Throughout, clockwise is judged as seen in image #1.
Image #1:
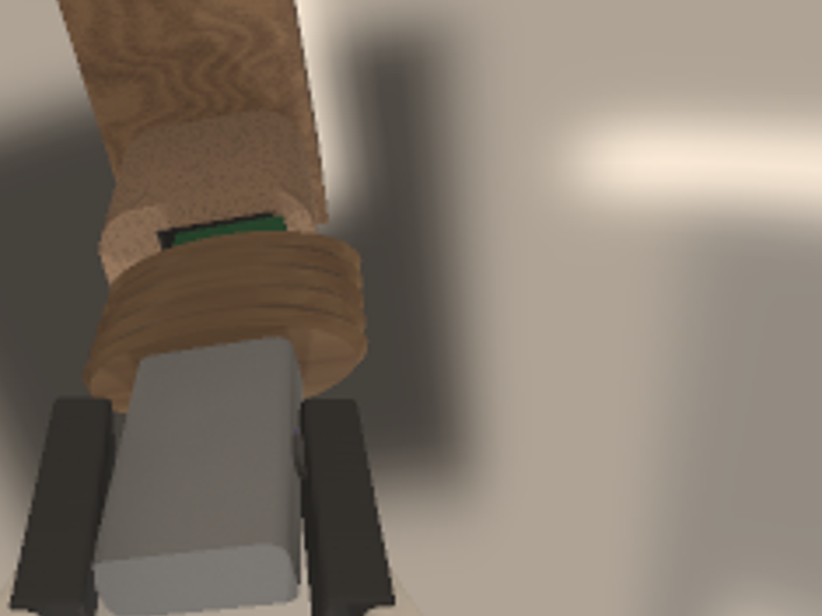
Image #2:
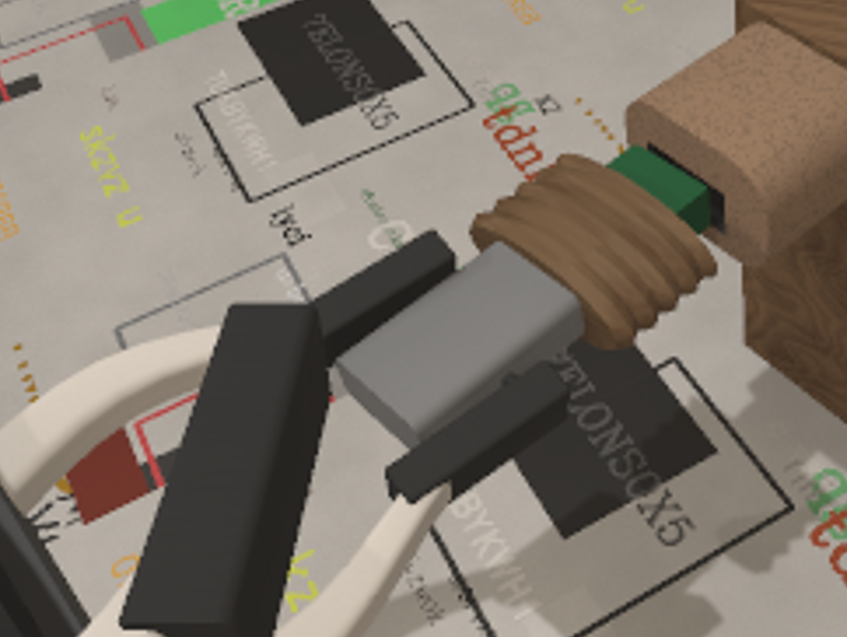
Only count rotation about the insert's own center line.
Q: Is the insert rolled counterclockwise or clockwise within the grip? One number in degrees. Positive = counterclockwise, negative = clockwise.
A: 15.5

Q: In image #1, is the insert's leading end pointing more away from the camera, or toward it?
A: Away

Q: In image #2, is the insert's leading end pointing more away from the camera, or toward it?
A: Away
